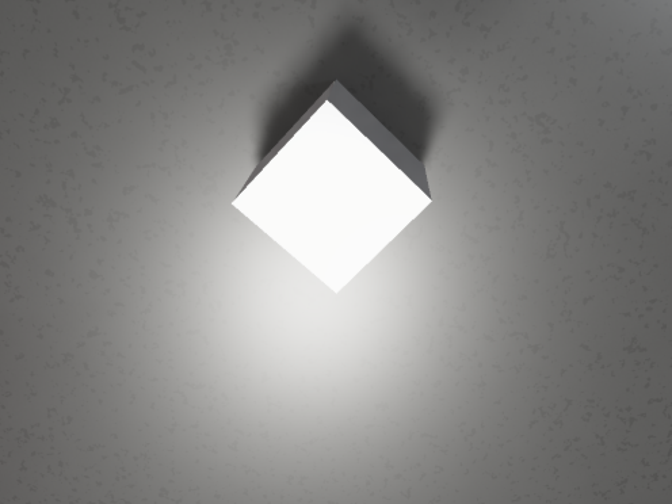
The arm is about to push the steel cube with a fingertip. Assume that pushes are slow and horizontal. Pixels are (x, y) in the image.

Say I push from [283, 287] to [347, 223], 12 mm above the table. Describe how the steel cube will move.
It slides, and turns counterclockwise by about 25° (seen from above).
